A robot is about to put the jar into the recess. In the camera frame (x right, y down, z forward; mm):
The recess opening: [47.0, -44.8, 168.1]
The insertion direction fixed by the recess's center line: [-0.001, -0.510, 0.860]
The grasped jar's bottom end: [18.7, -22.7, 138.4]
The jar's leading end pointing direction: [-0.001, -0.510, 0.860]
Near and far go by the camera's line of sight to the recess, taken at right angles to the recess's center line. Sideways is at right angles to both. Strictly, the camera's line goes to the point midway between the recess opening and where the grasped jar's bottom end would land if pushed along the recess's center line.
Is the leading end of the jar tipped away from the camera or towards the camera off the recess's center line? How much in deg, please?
0.0°
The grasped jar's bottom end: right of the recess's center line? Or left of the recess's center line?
Left
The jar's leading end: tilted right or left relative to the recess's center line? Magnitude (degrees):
0.0°
